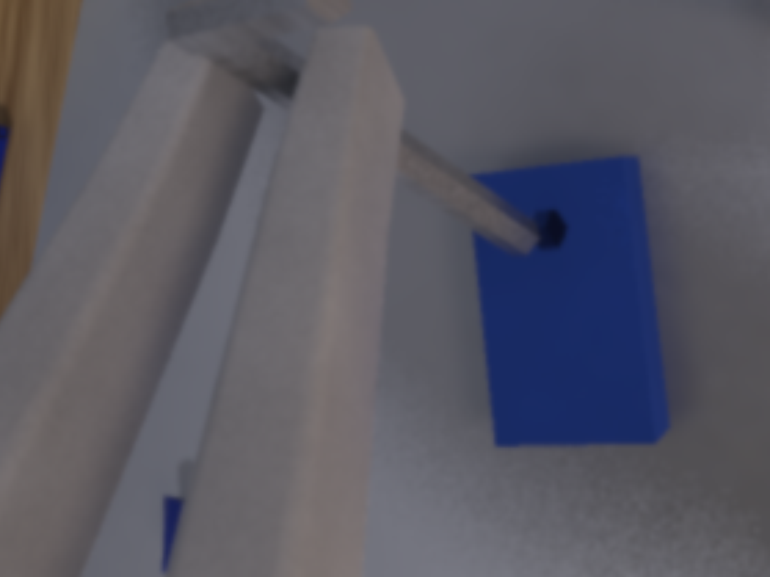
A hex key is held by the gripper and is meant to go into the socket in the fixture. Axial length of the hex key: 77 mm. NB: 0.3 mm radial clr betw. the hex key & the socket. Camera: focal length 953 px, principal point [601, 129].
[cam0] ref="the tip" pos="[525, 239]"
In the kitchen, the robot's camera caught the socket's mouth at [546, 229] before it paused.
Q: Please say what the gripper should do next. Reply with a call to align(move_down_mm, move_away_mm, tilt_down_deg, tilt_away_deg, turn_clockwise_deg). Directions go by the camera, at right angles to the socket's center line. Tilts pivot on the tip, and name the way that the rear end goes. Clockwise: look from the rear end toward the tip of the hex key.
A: align(-0.9, -3.5, 31, -11, -7)
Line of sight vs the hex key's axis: 45.4 degrees
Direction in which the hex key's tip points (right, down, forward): [0.54, 0.48, 0.70]
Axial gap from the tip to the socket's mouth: 2.9 mm
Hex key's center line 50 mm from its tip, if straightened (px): [381, 273]
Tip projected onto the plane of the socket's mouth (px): [531, 238]
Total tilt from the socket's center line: 32.9 degrees
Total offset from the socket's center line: 3.6 mm
